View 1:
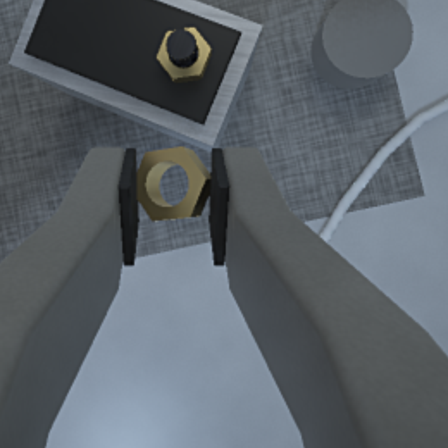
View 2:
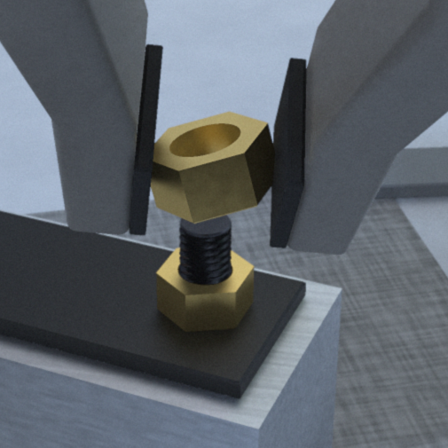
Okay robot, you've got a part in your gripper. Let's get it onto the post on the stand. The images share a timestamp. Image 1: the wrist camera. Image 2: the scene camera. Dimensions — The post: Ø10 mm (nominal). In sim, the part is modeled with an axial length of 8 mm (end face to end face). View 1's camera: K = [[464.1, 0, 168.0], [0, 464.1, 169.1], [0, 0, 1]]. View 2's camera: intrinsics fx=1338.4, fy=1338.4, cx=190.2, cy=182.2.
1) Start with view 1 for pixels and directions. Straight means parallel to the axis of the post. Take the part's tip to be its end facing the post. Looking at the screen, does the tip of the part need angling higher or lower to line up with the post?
Higher

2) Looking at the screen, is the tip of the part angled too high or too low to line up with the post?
Too low

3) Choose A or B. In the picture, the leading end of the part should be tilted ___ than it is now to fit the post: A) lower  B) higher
B

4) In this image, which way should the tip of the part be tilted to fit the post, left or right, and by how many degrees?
Left, 14 degrees

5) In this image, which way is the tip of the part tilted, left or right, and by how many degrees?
Right, 14 degrees

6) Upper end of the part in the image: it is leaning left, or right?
left

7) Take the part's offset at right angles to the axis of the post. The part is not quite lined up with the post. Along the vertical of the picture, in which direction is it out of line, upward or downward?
Downward

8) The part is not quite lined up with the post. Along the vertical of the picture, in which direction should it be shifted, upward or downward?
Upward

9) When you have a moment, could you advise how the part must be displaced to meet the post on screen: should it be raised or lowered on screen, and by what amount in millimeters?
Raised, 43 mm

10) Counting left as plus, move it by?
2 mm

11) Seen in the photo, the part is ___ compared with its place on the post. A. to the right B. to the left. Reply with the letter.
A

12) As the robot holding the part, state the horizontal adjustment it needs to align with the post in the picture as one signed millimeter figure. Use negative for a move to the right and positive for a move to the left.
+2 mm
